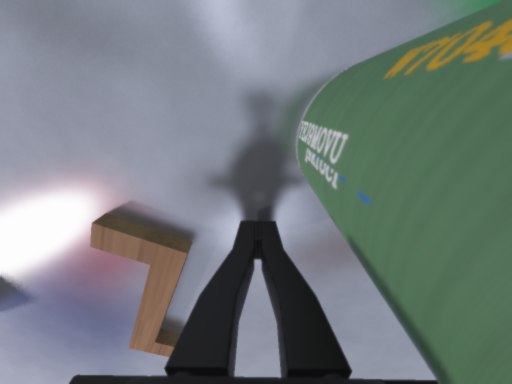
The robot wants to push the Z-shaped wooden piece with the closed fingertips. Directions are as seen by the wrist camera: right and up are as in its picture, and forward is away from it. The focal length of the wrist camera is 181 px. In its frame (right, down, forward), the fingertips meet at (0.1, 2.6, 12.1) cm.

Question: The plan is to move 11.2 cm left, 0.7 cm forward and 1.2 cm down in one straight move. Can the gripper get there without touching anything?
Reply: No.

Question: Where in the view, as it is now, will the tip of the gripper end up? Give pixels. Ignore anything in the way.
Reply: (100, 245)
